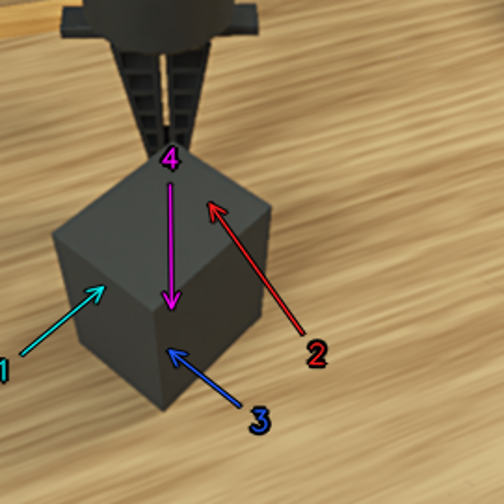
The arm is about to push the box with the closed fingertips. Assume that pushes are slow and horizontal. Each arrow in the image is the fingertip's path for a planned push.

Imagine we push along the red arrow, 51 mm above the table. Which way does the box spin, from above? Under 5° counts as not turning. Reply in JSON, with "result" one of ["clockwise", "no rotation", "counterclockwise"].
{"result": "counterclockwise"}

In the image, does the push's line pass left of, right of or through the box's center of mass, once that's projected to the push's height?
Right of it

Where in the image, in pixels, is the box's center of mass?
[168, 279]

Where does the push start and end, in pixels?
From [302, 333] to [210, 204]
